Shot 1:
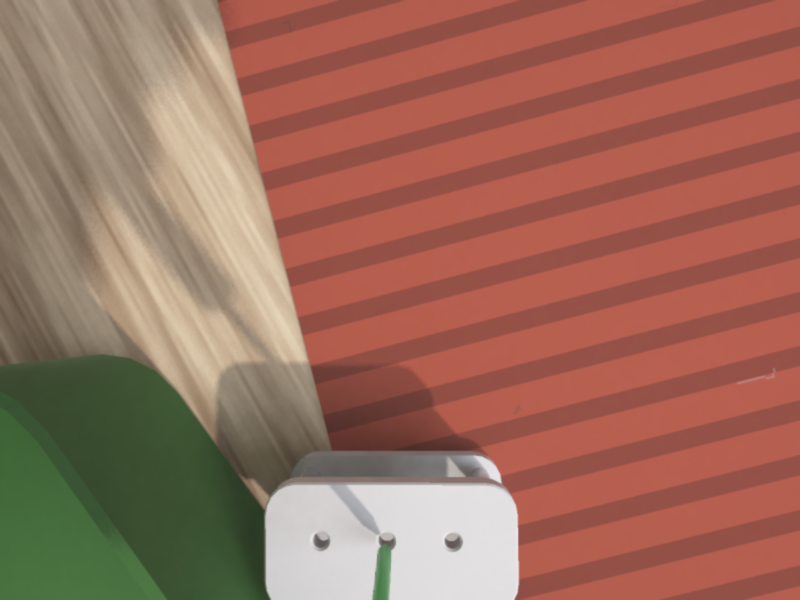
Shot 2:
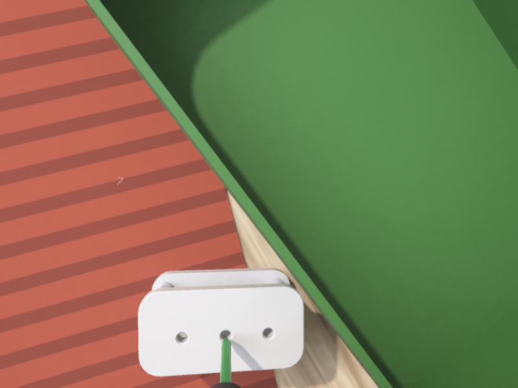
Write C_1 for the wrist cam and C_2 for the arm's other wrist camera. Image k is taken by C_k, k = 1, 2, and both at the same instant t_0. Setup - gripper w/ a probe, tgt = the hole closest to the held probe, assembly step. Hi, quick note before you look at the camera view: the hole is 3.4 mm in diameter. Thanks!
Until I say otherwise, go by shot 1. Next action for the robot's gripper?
It's lined up and straight, so slide it straight in.
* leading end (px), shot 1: [385, 544]
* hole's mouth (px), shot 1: [385, 541]
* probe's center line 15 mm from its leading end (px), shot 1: [382, 577]
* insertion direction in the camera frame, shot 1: [0.04, 0.03, 1.00]
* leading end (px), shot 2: [226, 337]
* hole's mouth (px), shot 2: [226, 336]
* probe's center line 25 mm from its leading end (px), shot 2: [225, 379]
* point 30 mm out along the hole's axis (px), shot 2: [229, 387]
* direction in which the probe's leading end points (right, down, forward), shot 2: [-0.08, -0.02, 1.00]
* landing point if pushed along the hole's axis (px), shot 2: [226, 335]
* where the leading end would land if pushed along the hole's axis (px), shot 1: [385, 541]
